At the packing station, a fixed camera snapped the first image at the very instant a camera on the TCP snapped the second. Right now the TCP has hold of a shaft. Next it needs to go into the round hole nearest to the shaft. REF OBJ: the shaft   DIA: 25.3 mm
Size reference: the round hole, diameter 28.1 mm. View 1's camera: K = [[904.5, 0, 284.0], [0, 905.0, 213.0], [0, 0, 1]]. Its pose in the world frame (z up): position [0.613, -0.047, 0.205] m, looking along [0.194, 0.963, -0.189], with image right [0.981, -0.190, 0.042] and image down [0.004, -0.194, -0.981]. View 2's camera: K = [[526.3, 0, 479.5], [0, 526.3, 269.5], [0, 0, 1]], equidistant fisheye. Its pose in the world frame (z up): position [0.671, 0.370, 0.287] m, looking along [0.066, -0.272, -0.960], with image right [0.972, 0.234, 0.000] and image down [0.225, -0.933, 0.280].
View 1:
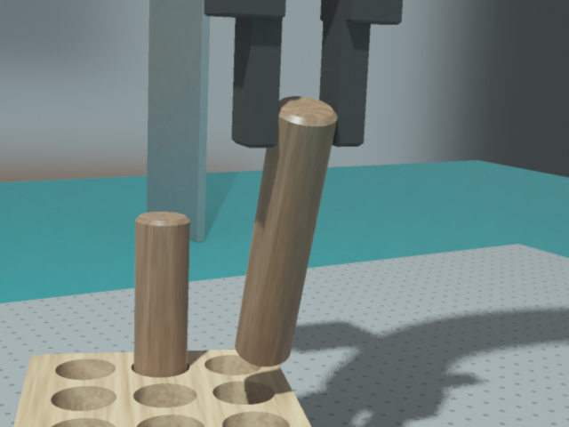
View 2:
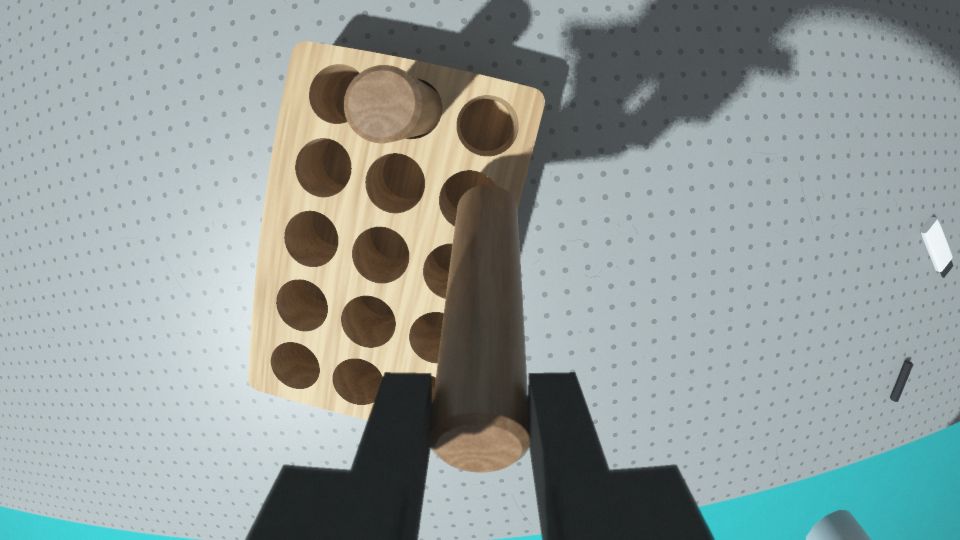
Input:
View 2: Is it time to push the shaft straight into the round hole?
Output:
Not yet. Tilt the shaft's tail end 20° toward the top of the picture, pivoting on its tip. Move the shaft 0.008 m to the left. Then slide it straight in.
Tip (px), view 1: [262, 351]
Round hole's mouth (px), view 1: [243, 392]
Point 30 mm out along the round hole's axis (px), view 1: [245, 328]
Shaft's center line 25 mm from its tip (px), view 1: [270, 306]
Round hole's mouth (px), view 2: [469, 200]
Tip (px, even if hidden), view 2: [487, 209]
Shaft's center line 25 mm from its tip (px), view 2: [486, 240]
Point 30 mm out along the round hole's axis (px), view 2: [467, 211]
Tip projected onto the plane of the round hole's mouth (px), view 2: [486, 202]
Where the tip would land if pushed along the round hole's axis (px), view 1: [260, 391]
